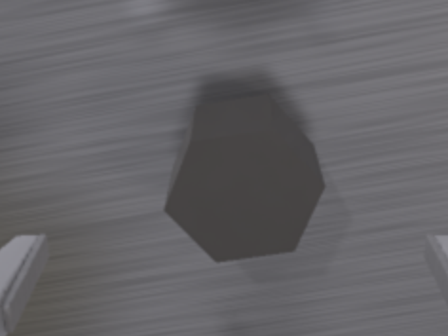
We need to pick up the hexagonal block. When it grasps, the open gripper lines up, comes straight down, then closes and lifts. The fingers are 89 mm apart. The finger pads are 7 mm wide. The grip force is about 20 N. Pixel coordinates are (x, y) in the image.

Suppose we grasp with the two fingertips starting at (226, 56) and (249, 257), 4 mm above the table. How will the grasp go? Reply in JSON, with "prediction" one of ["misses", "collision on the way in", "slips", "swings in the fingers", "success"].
{"prediction": "success"}
